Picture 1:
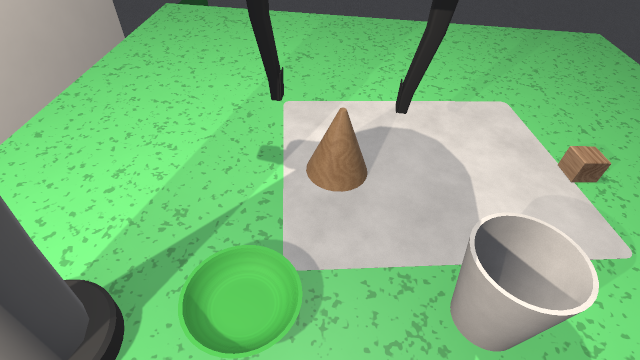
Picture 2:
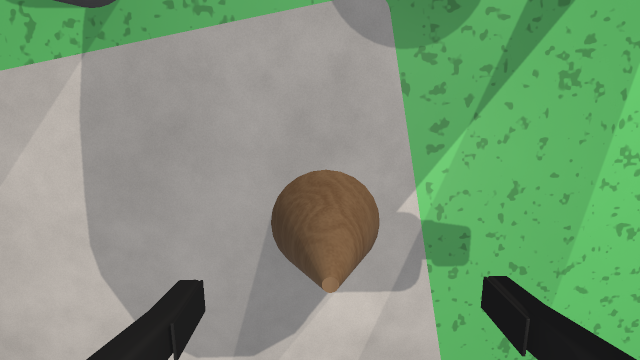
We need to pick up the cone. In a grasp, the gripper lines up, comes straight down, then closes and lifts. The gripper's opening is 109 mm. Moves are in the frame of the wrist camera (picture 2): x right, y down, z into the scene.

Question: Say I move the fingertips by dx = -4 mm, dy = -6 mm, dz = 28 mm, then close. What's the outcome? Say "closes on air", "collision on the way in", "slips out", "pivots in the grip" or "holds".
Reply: holds

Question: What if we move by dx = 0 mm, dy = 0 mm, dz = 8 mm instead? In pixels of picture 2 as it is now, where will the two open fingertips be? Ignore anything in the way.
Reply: (211, 288) and (472, 285)

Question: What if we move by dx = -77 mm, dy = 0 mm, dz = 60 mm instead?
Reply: (104, 259) and (296, 257)

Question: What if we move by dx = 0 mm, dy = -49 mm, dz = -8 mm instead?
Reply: (196, 170) and (492, 167)

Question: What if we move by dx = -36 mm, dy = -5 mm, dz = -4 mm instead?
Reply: (105, 285) and (391, 281)

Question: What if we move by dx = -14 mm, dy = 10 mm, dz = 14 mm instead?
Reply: (182, 306) and (433, 303)

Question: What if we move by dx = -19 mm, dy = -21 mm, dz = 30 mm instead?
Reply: (187, 230) and (413, 228)

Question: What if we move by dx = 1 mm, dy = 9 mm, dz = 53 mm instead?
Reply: (238, 279) and (437, 276)
